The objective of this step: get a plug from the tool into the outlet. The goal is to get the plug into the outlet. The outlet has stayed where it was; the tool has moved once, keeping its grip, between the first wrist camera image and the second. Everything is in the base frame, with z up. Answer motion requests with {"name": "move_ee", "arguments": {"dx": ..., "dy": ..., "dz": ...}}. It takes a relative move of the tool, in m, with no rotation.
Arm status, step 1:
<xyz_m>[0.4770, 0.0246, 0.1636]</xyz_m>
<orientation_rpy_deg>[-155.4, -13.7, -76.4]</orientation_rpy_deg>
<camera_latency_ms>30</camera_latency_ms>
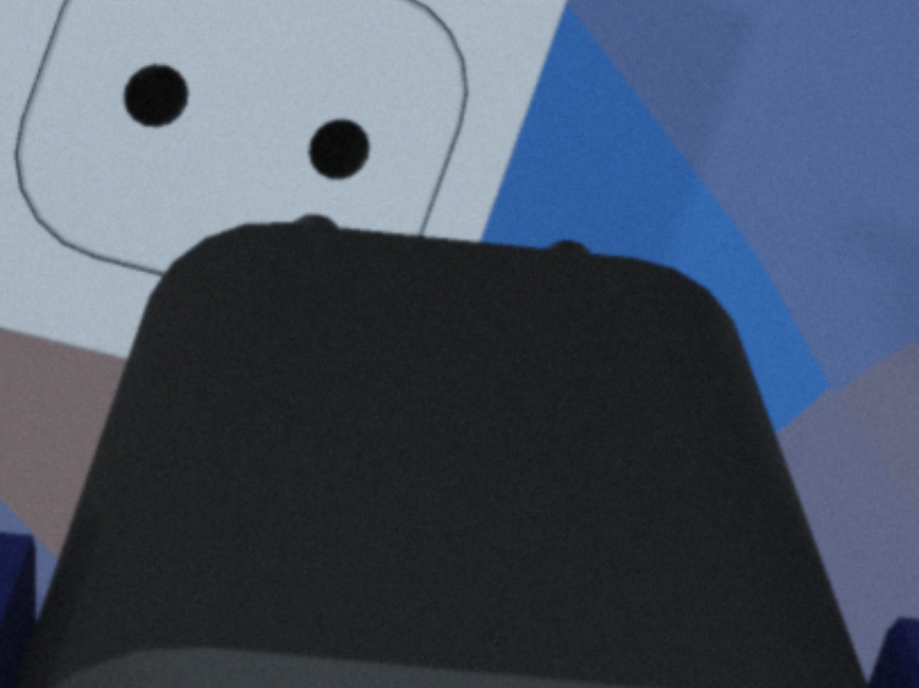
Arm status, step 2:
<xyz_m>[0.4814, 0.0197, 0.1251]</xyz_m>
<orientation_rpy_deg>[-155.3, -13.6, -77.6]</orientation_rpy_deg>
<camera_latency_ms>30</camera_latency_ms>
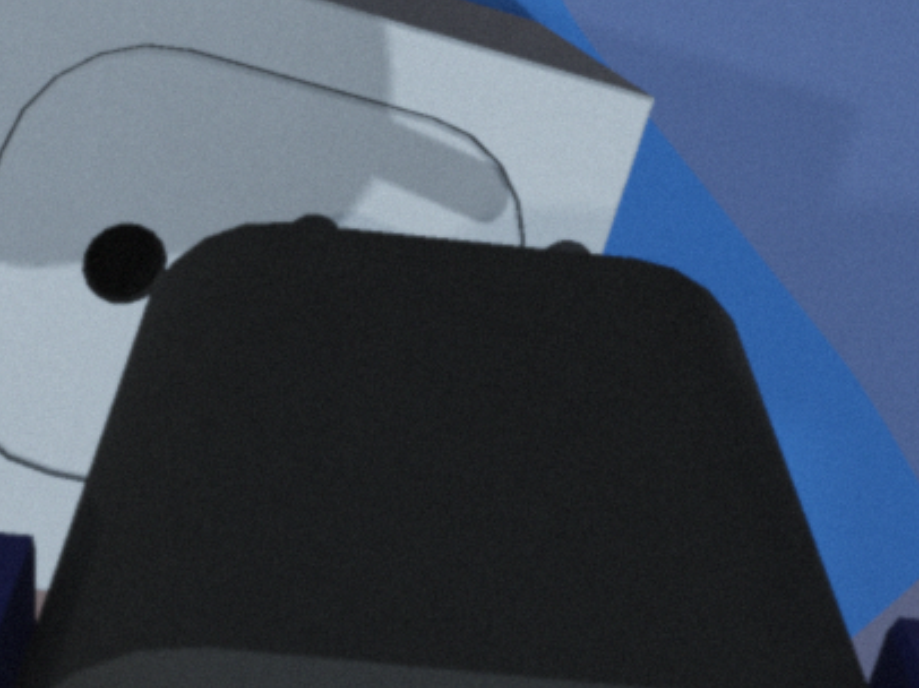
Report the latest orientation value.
[-155.3, -13.6, -77.6]
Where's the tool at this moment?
[0.4814, 0.0197, 0.1251]
